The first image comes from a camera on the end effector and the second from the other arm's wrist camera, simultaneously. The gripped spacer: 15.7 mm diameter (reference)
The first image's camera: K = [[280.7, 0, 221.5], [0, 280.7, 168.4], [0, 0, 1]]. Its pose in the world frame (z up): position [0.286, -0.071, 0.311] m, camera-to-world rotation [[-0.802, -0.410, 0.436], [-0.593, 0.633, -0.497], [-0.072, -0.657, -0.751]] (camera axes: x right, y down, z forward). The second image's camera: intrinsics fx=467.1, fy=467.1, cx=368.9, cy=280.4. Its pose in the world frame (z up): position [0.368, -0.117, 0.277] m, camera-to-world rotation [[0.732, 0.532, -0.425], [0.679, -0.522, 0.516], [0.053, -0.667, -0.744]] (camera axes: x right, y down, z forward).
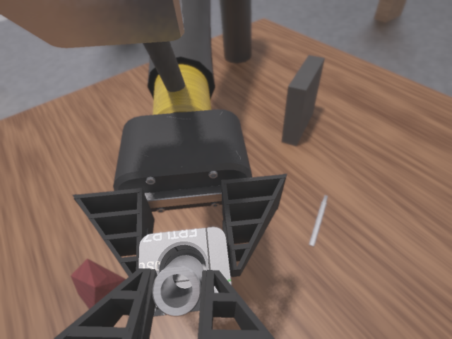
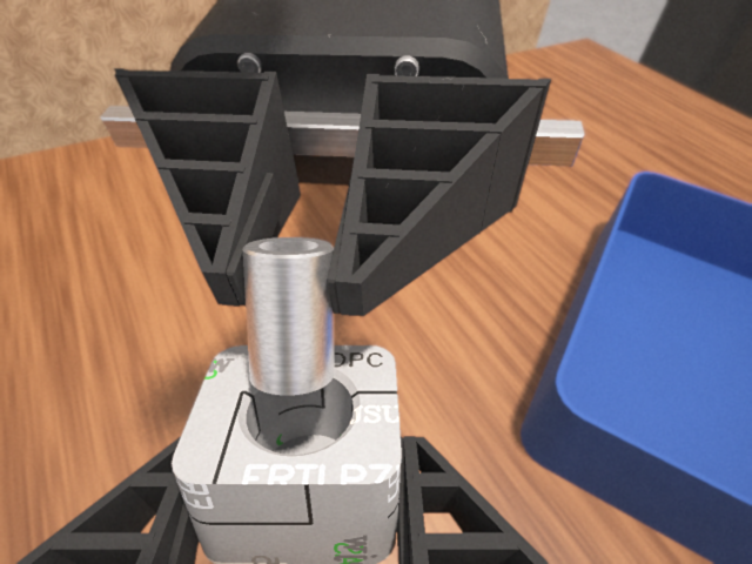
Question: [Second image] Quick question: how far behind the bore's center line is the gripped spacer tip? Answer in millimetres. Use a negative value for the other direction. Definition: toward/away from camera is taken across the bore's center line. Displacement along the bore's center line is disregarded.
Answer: 3.6
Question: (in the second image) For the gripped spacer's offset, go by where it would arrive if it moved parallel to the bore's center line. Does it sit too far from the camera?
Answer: Yes.
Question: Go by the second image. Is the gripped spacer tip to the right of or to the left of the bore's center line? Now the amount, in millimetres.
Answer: left, 0.7 mm
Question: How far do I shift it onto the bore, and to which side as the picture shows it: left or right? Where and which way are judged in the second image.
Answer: 0.7 mm to the right
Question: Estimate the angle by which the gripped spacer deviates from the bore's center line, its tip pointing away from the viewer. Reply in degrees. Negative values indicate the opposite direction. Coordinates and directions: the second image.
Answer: -16
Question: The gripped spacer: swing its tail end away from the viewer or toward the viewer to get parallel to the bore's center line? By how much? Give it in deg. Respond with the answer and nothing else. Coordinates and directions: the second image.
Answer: toward, 16 degrees
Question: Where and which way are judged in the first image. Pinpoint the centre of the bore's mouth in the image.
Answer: [182, 268]
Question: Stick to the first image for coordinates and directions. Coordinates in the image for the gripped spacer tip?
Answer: [185, 275]
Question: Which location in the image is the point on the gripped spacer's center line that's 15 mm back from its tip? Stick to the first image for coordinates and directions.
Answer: [180, 283]
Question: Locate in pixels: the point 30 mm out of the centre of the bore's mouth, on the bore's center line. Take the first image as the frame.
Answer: [171, 256]
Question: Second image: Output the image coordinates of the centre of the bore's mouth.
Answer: [299, 404]
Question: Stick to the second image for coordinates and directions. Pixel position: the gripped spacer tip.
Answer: [292, 373]
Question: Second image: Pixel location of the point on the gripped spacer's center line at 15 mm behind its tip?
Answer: [290, 298]
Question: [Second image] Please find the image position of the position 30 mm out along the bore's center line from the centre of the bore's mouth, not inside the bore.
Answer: [283, 268]
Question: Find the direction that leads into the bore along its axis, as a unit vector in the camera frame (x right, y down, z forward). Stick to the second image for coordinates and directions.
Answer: [0.00, 0.84, 0.55]
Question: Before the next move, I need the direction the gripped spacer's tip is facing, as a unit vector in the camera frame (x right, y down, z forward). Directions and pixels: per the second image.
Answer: [-0.02, 0.96, 0.28]
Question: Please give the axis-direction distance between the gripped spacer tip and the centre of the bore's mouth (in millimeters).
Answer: 4.6 mm
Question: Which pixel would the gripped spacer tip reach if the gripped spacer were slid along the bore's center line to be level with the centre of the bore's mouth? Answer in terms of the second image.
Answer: [294, 391]
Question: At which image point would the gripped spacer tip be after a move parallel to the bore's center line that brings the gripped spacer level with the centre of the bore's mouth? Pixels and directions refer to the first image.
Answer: [186, 276]
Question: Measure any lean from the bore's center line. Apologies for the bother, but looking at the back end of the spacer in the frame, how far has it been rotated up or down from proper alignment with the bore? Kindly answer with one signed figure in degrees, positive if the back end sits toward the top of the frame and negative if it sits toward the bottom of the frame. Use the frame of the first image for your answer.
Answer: -17°
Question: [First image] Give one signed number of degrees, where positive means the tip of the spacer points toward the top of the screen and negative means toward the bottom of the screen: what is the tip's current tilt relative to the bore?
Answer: 17
